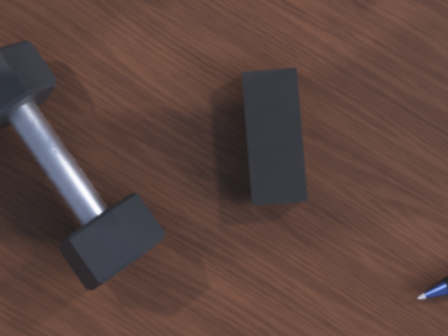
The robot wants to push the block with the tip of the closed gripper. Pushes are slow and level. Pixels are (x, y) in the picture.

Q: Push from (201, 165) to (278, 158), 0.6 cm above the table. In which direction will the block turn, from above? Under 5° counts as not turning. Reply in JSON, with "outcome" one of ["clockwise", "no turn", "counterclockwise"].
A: {"outcome": "counterclockwise"}
